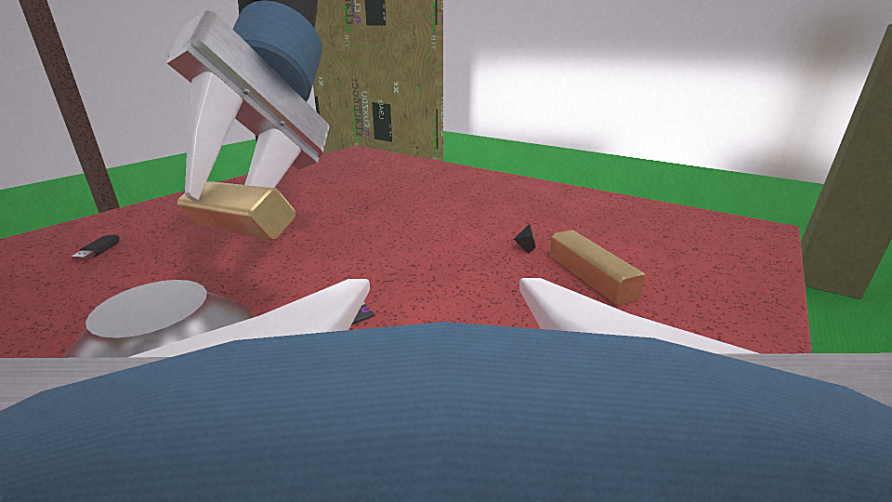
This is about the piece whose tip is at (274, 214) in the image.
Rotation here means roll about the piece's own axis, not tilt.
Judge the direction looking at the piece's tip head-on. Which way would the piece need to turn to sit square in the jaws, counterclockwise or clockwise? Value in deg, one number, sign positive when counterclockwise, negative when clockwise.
14
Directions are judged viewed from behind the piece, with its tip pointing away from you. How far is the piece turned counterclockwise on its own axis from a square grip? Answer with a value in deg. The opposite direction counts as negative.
14
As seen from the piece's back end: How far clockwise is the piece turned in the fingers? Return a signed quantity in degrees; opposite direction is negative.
-14
